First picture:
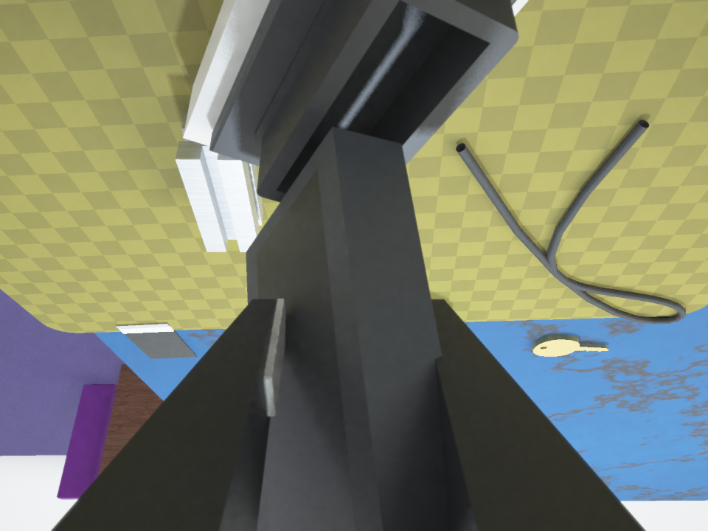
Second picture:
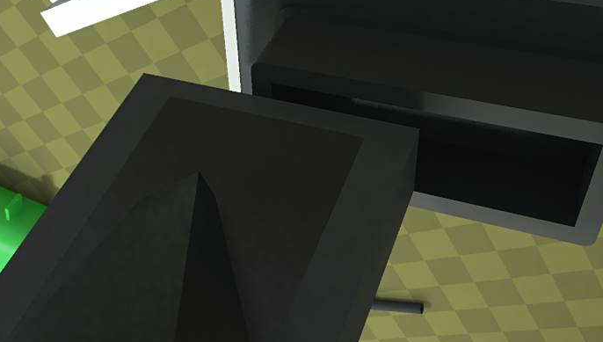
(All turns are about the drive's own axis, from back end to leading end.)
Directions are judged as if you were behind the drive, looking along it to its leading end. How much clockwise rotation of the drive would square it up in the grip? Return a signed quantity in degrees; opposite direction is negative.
-27

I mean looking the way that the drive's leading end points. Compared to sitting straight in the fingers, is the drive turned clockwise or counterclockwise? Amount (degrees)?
27° clockwise

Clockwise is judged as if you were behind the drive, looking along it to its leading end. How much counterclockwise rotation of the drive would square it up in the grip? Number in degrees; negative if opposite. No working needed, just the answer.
27
